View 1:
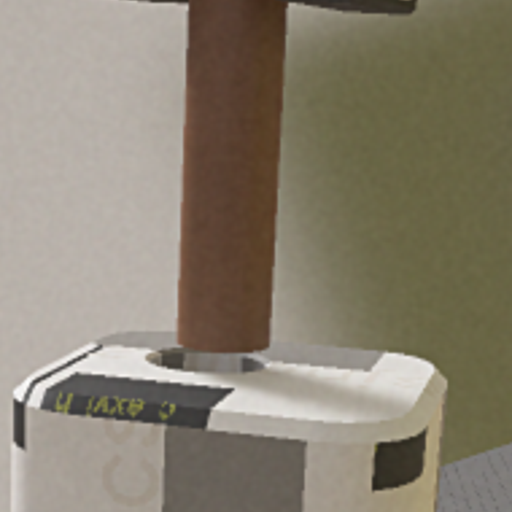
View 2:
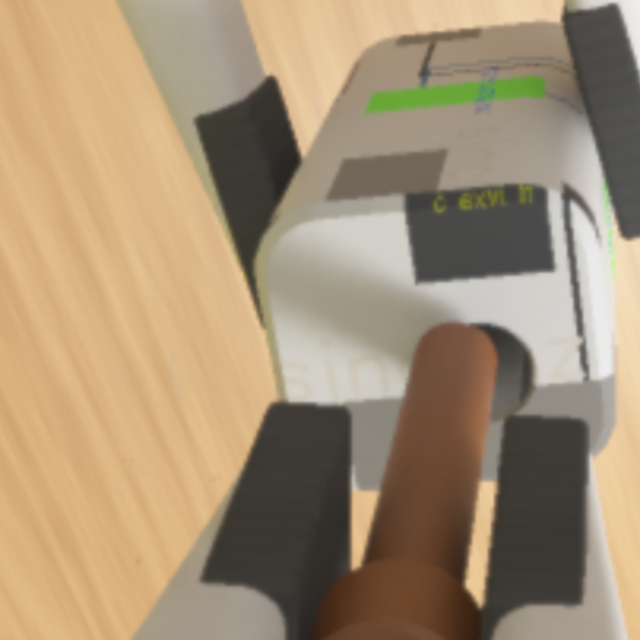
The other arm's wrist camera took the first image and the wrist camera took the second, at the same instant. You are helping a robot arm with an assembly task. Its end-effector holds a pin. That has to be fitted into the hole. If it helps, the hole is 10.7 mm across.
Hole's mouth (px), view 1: [208, 359]
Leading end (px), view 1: [223, 343]
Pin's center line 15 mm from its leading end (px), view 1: [230, 172]
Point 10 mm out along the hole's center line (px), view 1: [212, 250]
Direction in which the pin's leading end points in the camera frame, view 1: [-0.06, 0.96, 0.26]
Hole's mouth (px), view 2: [480, 372]
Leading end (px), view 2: [455, 359]
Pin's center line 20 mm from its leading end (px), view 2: [436, 455]
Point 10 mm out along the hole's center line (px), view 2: [473, 418]
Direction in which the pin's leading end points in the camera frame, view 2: [0.06, -0.34, 0.94]
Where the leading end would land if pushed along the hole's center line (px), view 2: [457, 350]
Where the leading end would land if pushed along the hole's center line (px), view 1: [222, 367]

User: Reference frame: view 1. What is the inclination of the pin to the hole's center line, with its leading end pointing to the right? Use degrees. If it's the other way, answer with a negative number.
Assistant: 0

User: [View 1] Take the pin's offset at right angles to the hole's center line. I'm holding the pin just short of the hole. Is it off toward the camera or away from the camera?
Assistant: It's off toward the camera.

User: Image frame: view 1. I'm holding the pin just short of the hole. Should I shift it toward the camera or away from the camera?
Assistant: I should shift it away from the camera.
